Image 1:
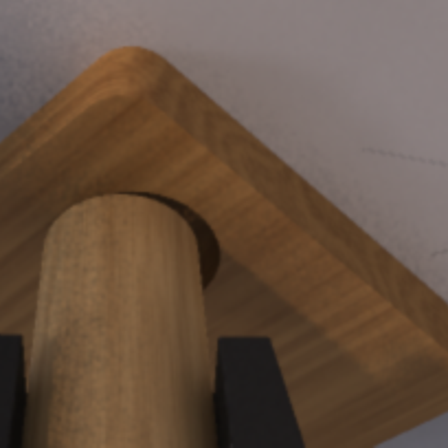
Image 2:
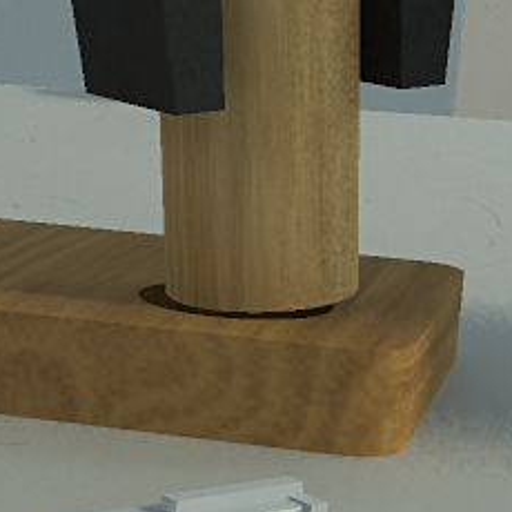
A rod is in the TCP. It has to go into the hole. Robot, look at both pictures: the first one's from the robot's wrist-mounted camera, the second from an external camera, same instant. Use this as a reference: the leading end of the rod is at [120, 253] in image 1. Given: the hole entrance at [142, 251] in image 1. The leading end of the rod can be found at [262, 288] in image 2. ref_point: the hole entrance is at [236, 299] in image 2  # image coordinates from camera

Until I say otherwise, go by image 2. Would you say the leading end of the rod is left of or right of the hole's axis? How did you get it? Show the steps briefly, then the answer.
Tip at [262, 288], hole at [236, 299]
Gap along the axis ≈ 1.4 mm
Pushed straight in, it lands at [261, 299]
Its miss has a component of 25.1 px right
Scale that way ≈ 8.44 px/mm
Offset = 25.1 / 8.44 = 3.0 mm
Final answer: Right
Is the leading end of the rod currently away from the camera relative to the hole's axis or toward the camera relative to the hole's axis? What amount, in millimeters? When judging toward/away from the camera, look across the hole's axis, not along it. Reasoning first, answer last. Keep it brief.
Image 2: tip at [262, 288], hole at [236, 299]
Image 1: tip at [120, 253], hole at [142, 251]
Let g be the gap along the axis, d the offset away from image 2's camera, and s the offset to the right in image 2
s ≈ 3.0 mm
In image 2 it looks 1.5 mm out along the axis: 0.98 g + 0.18 d = 1.5
In image 1 it looks -3.1 mm across the axis (right is positive): -0.46 d - 0.89 s = -3.1
Solving: g = 1.4 mm, d = 0.9 mm
Final answer: Away, 0.9 mm
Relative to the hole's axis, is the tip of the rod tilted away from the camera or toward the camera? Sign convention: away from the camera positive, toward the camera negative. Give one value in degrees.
3
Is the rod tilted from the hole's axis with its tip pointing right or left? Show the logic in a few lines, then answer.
Tip at [262, 288]
30 mm back along its center line: [257, 26]
If it were straight, that would be at [281, 25]
The difference has a component of 23.7 px left
At about 8.85 px/mm, that's 23.7 / 8.85 = 2.7 mm
Its tail end leans asin(2.7 / 30) = 5° that way, so its tip points right
Final answer: Right
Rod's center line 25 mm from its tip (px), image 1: [119, 418]
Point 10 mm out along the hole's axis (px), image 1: [135, 308]
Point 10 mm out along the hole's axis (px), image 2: [241, 214]
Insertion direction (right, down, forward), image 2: [-0.06, 0.94, 0.33]
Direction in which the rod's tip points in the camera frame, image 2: [0.03, 0.92, 0.39]
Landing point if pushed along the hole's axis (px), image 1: [121, 246]
